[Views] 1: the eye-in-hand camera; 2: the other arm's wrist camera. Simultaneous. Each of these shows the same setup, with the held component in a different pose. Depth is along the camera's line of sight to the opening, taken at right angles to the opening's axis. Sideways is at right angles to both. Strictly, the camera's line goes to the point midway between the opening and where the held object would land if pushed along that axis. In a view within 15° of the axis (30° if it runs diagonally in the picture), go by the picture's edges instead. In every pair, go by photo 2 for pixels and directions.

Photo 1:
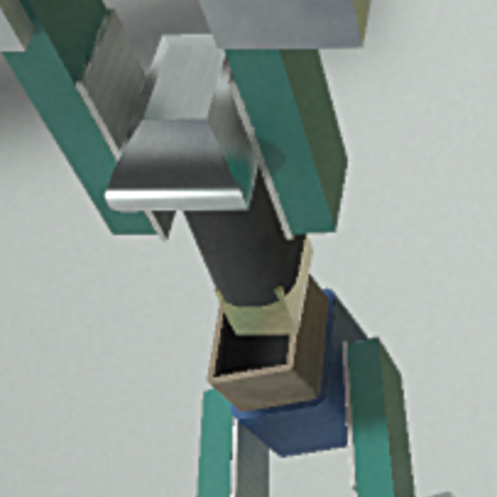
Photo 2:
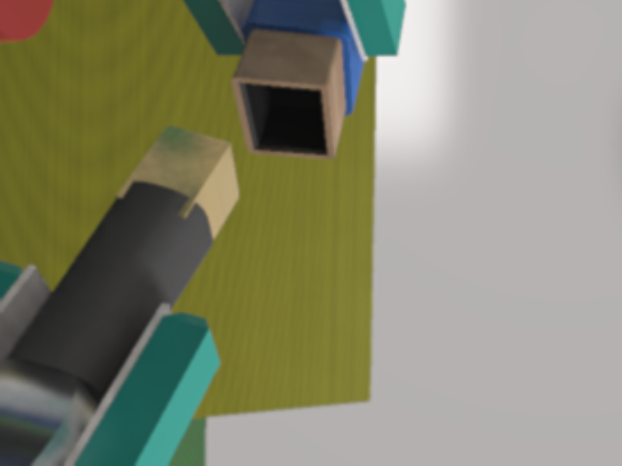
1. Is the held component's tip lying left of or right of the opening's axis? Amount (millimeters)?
10.6 mm left

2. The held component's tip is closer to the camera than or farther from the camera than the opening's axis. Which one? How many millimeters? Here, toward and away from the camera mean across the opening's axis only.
0.1 mm closer

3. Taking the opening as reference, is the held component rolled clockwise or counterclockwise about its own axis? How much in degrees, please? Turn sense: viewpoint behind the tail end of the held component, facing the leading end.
4 degrees clockwise

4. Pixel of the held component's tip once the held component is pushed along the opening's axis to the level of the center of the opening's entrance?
(227, 105)

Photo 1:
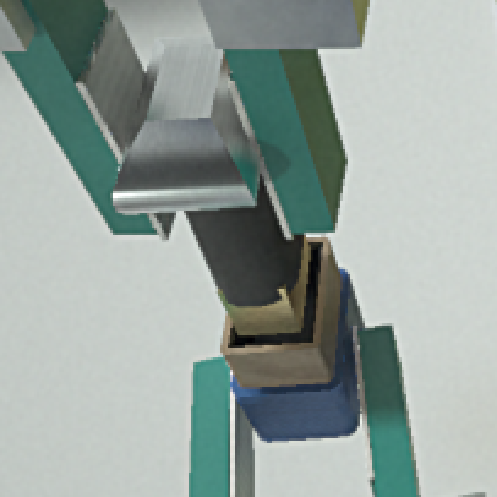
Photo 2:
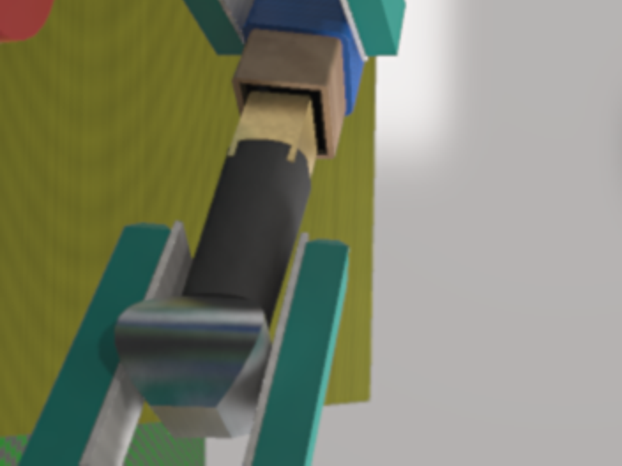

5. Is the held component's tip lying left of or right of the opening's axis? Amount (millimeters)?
0.0 mm

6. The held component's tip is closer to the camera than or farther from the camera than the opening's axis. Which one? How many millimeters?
0.2 mm closer

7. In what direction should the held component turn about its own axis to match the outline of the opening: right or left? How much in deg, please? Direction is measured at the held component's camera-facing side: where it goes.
0 degrees

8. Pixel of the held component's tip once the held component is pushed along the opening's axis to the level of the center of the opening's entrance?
(286, 120)

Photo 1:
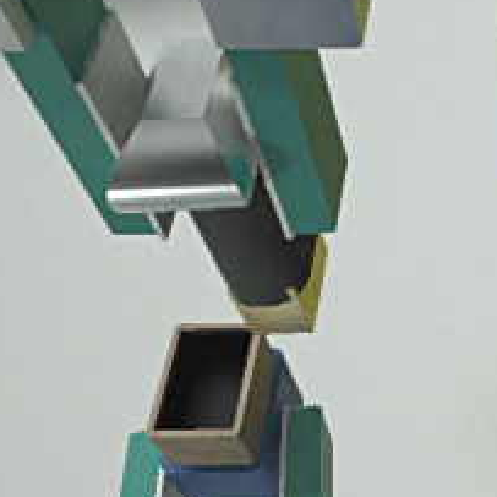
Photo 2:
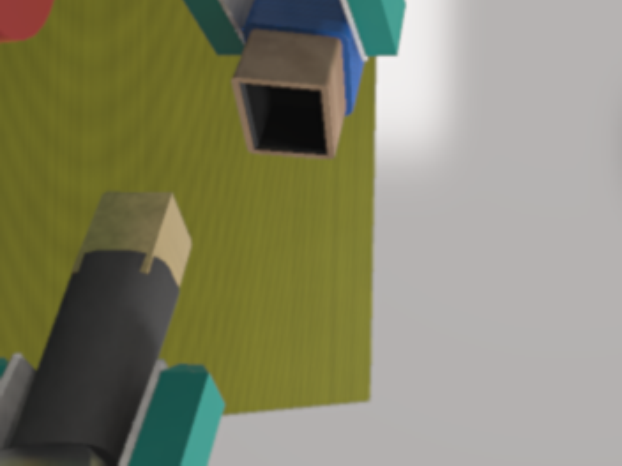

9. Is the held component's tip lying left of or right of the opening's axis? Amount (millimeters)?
16.0 mm left

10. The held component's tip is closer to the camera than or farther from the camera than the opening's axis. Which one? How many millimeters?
12.2 mm farther

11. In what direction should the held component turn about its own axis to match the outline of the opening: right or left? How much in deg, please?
0 degrees

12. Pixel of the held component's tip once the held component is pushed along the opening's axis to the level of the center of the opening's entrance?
(186, 132)

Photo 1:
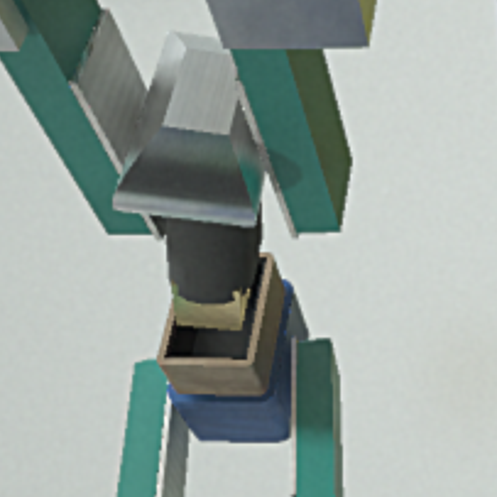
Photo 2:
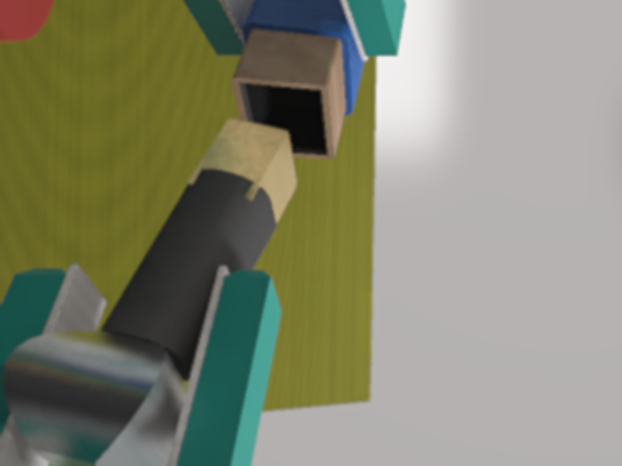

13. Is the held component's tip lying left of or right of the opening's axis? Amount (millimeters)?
1.8 mm left

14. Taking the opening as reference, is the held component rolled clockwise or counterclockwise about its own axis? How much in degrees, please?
0 degrees

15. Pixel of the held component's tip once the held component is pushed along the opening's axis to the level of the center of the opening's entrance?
(275, 120)

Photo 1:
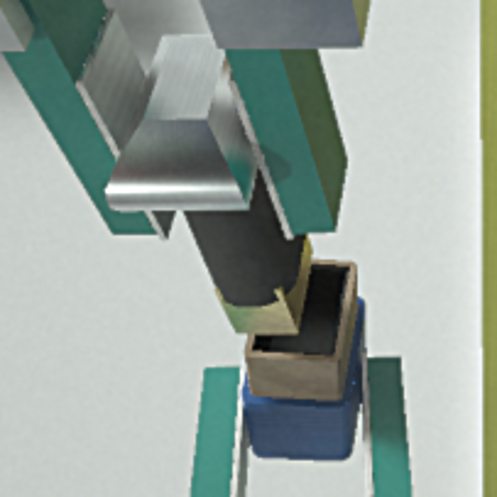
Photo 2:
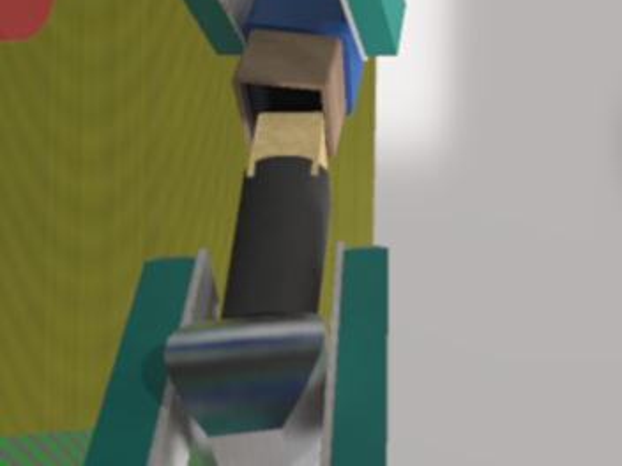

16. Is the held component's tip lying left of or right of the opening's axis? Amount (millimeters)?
2.7 mm right

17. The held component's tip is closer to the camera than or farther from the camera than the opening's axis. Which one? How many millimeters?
3.8 mm closer

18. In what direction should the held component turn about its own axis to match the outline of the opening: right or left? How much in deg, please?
0 degrees

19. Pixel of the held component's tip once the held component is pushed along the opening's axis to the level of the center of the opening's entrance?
(304, 113)
